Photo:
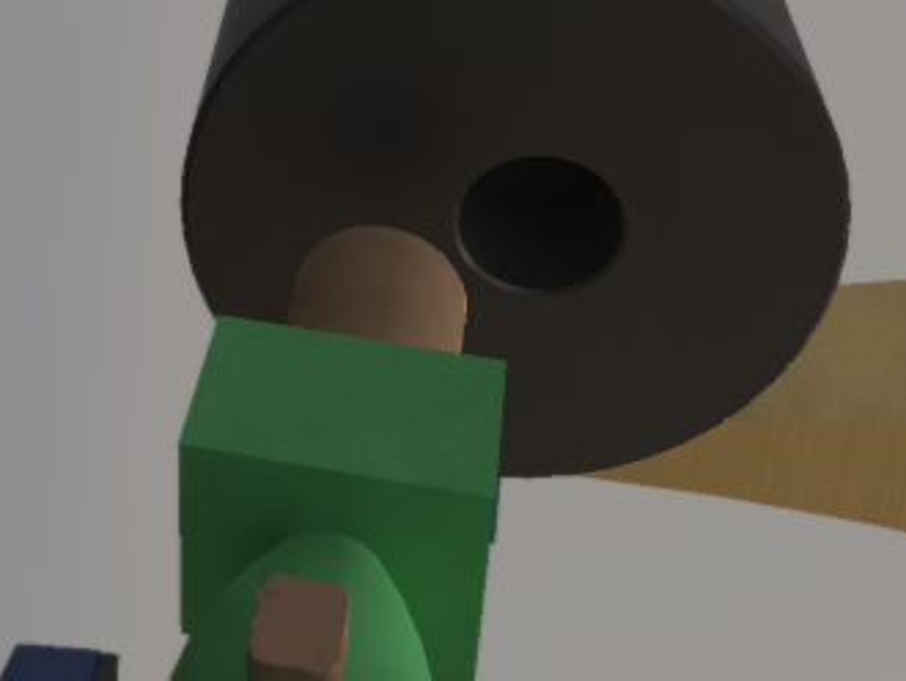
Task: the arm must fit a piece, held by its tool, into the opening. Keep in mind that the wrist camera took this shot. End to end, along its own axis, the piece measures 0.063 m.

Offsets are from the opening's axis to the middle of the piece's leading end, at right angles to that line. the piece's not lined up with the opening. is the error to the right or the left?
to the left
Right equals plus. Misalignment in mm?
-15 mm
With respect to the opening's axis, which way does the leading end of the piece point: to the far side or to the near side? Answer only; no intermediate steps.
near side
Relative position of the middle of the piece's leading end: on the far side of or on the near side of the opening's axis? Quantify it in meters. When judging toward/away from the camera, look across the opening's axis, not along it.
0.002 m to the near side
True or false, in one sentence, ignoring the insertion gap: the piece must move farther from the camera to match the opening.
True, it must move farther from the camera.
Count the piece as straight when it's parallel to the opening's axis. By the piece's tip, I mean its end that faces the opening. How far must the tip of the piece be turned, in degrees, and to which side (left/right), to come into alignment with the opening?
5 degrees, left
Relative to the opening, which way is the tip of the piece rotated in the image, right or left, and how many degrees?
Right, 5 degrees
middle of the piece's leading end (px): [382, 289]
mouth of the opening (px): [539, 227]
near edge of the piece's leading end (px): [379, 226]
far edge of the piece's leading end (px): [384, 349]
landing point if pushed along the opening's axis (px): [387, 207]
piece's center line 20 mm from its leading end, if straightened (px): [369, 479]
